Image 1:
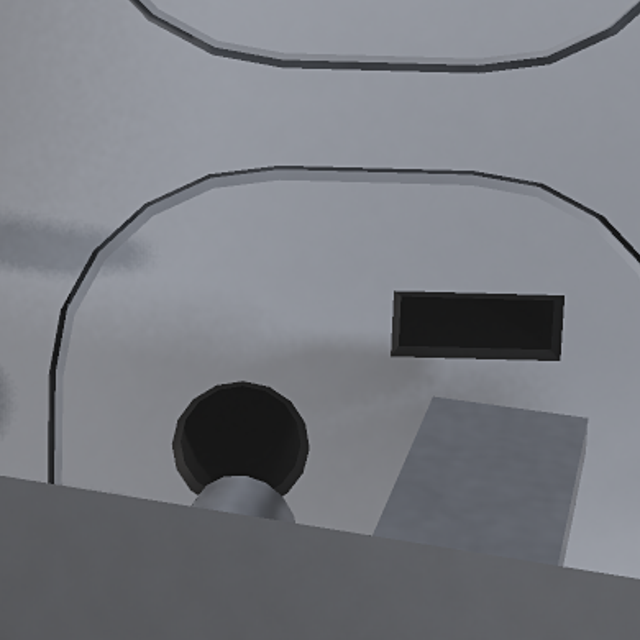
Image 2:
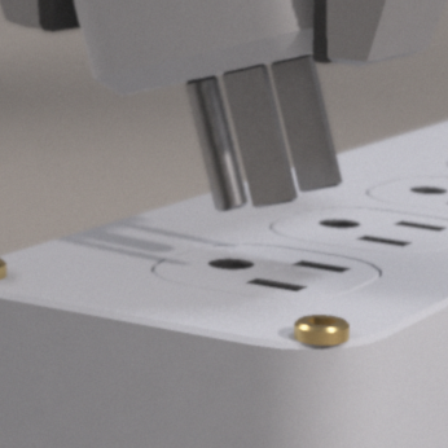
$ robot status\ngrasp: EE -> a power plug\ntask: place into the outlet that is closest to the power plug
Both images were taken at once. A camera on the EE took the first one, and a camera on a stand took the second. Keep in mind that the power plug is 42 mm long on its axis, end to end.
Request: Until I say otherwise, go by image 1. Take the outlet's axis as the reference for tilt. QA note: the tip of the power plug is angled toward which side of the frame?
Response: Right
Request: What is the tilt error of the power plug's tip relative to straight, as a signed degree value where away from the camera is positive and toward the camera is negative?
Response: +3.6°
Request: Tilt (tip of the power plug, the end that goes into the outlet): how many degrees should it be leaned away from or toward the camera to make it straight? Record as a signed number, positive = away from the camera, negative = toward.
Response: -3.6°
